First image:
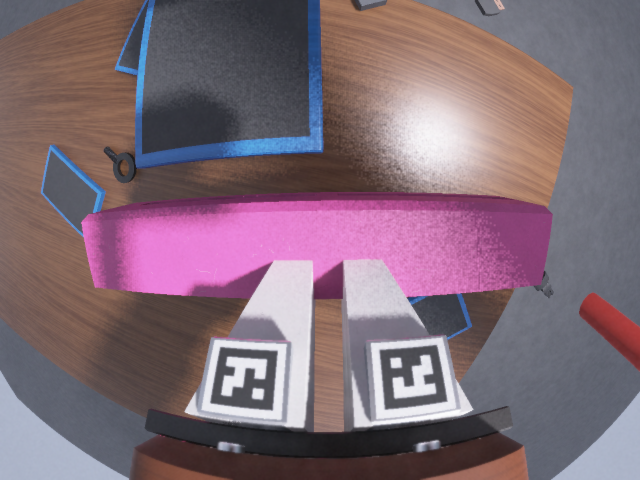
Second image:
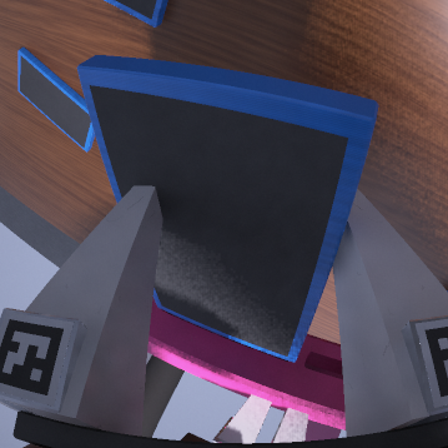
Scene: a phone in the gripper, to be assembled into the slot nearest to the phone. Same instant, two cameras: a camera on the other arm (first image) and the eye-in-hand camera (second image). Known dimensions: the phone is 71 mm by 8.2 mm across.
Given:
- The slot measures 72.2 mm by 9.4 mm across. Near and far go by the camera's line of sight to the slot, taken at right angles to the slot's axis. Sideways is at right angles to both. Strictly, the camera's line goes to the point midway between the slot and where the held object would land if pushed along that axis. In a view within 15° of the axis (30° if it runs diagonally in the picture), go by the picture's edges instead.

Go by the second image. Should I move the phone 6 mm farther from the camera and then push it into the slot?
Yes. It's already straight, so go ahead.
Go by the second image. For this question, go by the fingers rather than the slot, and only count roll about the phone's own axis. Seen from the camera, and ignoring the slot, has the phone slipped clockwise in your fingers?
Yes
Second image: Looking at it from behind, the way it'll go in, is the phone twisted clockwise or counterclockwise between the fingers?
clockwise
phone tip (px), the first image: (220, 158)
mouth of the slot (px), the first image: (219, 198)
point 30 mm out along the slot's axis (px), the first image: (217, 118)
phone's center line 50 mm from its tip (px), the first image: (223, 30)
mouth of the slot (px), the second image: (225, 329)
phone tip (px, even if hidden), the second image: (225, 328)
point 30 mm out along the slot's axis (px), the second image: (222, 301)
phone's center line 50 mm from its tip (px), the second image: (219, 269)
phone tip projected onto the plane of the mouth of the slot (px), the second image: (227, 340)
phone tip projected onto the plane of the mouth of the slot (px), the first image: (222, 199)
